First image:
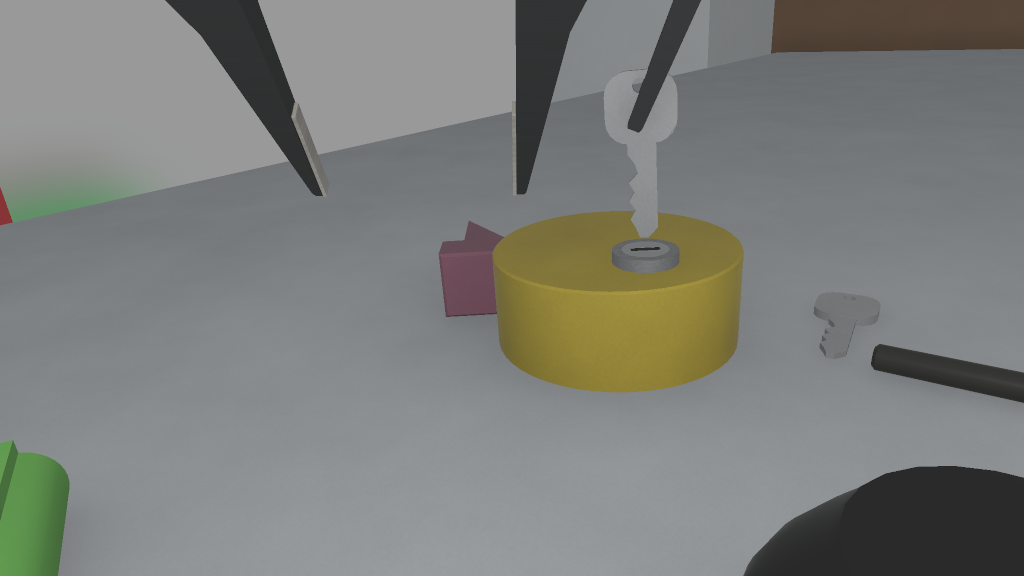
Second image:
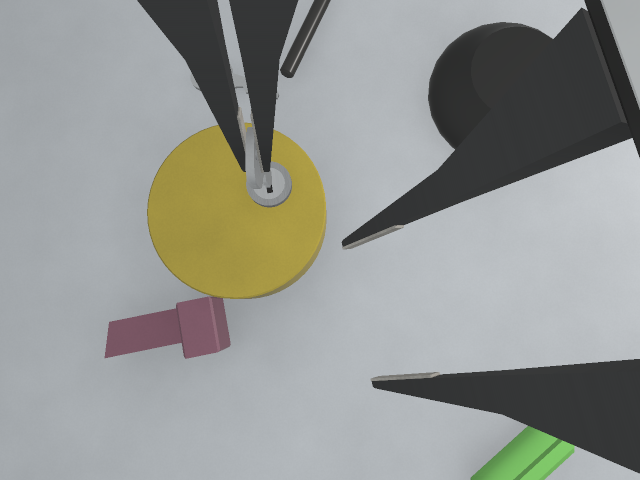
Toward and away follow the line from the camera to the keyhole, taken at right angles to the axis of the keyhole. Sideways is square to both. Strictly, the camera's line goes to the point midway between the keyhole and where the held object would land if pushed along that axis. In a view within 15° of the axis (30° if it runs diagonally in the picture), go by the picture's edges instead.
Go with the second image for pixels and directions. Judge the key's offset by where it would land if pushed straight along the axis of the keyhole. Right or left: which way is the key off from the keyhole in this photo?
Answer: It's off to the right.
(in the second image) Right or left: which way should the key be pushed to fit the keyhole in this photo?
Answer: It should be pushed to the left.
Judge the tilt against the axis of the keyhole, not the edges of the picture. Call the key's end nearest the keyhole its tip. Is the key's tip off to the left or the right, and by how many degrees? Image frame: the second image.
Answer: The right, 2°
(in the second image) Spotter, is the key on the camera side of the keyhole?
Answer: Yes
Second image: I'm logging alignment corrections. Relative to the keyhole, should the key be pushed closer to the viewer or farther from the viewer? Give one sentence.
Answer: It should be pushed farther from the viewer.
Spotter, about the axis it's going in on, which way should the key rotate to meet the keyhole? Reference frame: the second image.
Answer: Counterclockwise
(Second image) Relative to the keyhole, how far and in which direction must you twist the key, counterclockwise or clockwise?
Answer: Twist it 9° counterclockwise.
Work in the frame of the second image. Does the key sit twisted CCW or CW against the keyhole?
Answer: It sits twisted 9° CW.
